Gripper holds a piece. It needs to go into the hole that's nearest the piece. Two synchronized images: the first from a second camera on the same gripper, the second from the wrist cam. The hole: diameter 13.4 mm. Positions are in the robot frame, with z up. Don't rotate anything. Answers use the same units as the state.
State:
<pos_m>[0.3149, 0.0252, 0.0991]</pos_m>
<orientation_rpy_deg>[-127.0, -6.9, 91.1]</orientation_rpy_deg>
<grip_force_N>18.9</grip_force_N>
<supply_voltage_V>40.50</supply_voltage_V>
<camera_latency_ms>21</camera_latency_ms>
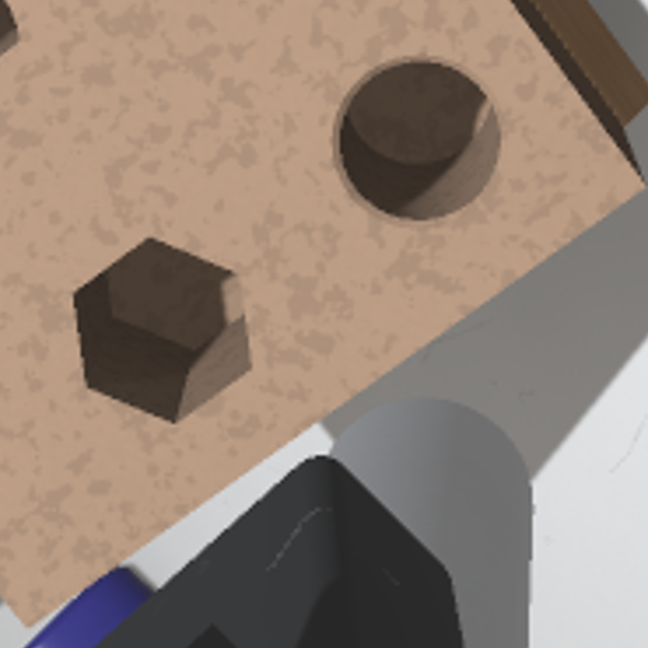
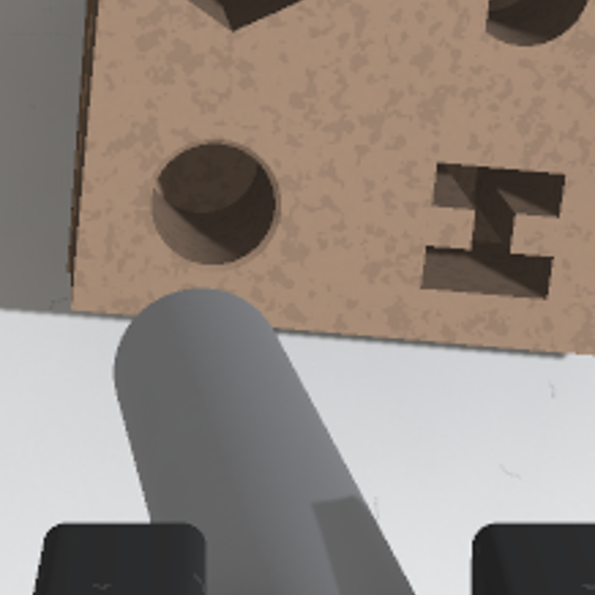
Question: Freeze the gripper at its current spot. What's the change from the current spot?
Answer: [0.0000, 0.0000, 0.0000]
